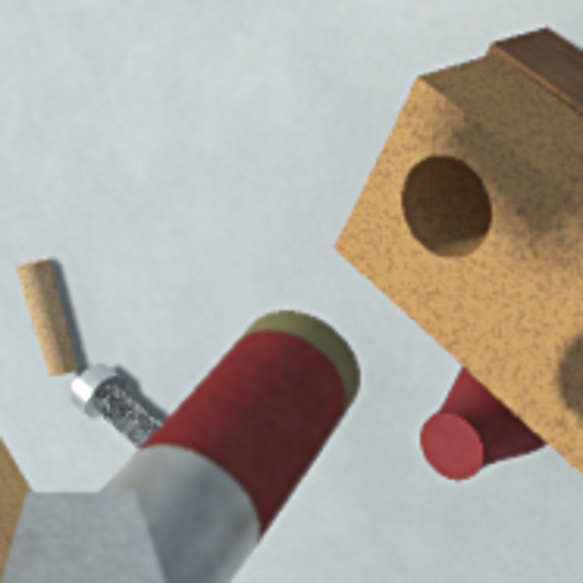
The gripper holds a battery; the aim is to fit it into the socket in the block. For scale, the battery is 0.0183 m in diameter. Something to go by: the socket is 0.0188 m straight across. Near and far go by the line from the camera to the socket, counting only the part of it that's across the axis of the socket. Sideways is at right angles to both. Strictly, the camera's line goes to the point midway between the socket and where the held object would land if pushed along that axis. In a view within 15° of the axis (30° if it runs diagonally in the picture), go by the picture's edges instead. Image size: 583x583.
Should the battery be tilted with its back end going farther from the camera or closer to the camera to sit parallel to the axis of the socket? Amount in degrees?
farther, 9°

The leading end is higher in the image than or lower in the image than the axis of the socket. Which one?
lower
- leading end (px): (300, 365)
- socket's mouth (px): (445, 207)
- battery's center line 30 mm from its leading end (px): (198, 496)
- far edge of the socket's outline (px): (408, 228)
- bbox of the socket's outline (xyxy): [401, 154, 491, 258]
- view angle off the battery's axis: 41°
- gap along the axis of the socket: 46.0 mm
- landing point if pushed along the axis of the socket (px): (467, 268)
